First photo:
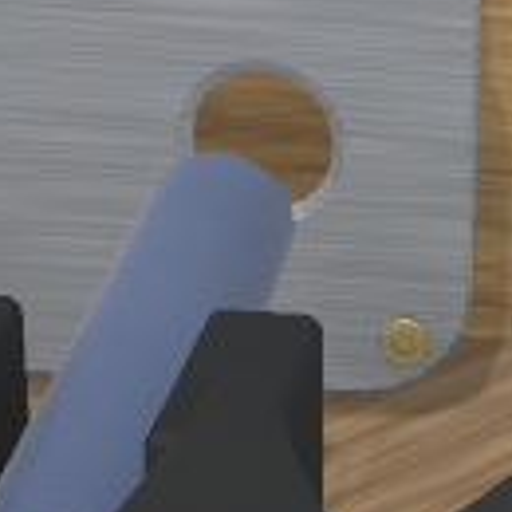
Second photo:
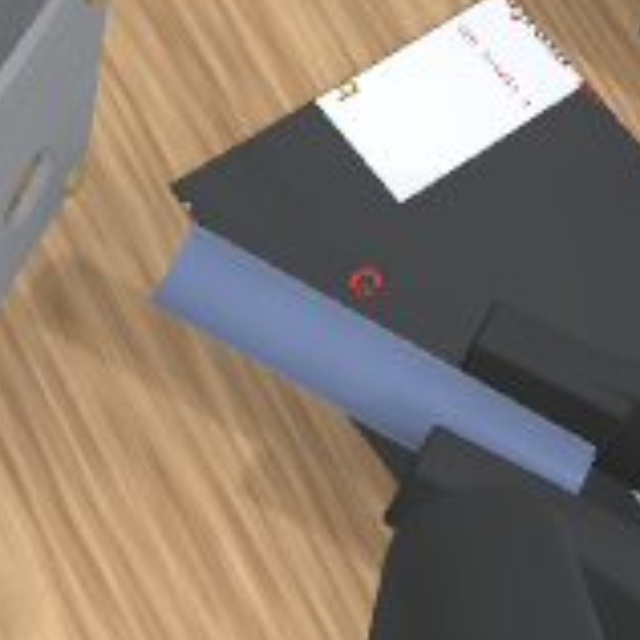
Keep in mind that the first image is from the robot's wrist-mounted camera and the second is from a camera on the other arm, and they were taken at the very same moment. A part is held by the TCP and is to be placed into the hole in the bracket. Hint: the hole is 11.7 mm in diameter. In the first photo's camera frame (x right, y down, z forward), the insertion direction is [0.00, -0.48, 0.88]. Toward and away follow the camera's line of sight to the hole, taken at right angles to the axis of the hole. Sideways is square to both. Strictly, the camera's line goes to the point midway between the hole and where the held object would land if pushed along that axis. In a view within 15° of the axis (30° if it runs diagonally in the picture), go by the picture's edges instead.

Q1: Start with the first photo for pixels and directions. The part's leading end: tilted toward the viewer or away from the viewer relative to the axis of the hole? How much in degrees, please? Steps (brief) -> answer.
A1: Leading end at [221, 222]
30 mm back along its center line: [142, 399]
If it were straight, that would be at [142, 373]
The difference has a component of 22.8 px away from the viewer
At about 14.06 px/mm, that's 22.8 / 14.06 = 1.6 mm
Its rear end leans asin(1.6 / 30) = 3° that way, so its leading end points toward the viewer
So: Toward, 3°
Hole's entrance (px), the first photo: [261, 144]
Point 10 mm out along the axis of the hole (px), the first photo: [242, 181]
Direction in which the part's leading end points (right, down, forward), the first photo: [0.00, -0.53, 0.85]
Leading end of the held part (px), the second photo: [174, 264]
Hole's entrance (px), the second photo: [29, 189]
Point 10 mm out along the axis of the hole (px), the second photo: [101, 226]
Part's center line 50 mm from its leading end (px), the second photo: [534, 465]
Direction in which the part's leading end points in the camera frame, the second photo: [-0.86, -0.48, 0.18]
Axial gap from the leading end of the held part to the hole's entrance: 20.0 mm
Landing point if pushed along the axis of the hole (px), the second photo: [29, 189]
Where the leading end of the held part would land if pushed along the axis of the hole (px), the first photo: [262, 144]
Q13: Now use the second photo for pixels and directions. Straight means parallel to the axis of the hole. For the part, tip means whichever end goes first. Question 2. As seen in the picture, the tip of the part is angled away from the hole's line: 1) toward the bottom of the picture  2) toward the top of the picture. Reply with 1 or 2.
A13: 2
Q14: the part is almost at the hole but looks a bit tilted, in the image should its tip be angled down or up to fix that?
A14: its tip should be angled down.
